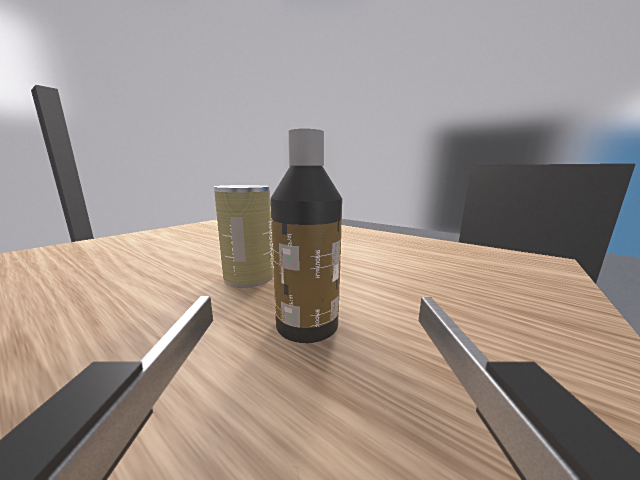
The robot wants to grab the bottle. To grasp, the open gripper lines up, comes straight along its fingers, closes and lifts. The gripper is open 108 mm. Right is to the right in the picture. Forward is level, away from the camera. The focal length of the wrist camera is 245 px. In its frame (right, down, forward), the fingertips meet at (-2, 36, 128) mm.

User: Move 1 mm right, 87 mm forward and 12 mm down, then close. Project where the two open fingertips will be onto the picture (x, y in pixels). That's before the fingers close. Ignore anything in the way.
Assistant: (257, 267) and (380, 268)

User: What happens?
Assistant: It's held firmly, and lifts cleanly.

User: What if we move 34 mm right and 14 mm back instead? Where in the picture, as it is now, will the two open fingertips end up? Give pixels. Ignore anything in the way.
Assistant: (272, 324) and (502, 325)

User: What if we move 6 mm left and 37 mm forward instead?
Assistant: (227, 278) and (389, 279)

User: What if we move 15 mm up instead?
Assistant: (209, 281) and (422, 281)

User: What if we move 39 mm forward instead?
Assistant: (236, 277) and (396, 278)
